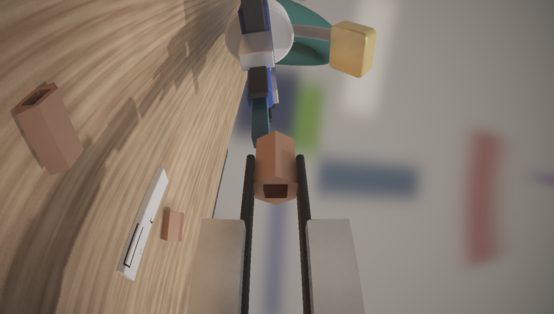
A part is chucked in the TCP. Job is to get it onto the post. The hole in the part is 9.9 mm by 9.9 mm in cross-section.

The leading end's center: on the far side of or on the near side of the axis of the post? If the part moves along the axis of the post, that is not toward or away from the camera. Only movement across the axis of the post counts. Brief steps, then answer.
Leading end at [275, 146], post at [261, 144]
Gap along the axis ≈ 7.7 mm
Pushed straight on, it lands at [274, 135]
Its miss has a component of 8.2 px to the near side
Scale that way ≈ 1.34 px/mm
Offset = 8.2 / 1.34 = 6.1 mm
So: Near side
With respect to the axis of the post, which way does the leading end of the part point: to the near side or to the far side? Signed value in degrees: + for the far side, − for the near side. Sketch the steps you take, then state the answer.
If it were straight, the part would be seen about 47° from end-on
It's seen about 43° from end-on
Its tail end leans 47 - 43 = 4° to the near side, so its leading end points to the far side
So: 4
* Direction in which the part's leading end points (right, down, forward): [-0.01, -0.71, 0.70]
